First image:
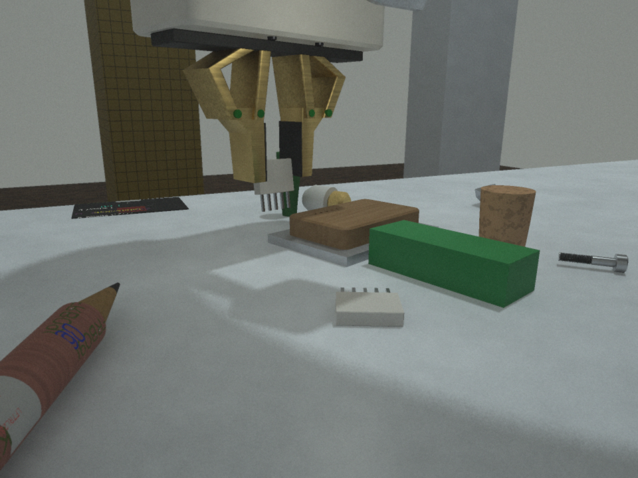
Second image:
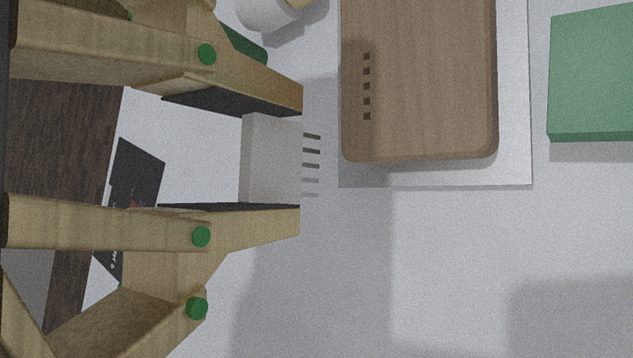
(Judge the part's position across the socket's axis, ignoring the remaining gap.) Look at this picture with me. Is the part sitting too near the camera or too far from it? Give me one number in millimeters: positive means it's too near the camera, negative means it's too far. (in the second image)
-8 mm
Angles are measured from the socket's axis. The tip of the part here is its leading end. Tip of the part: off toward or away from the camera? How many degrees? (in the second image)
Toward, 9°
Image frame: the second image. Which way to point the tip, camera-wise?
Away from the camera.
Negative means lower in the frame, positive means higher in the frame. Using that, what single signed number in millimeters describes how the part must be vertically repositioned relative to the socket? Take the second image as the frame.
+31 mm
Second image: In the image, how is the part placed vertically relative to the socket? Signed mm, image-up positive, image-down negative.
-31 mm
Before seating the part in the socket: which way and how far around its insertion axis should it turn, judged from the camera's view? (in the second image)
counterclockwise 2°
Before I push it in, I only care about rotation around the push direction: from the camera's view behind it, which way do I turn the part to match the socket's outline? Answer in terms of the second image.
Counterclockwise
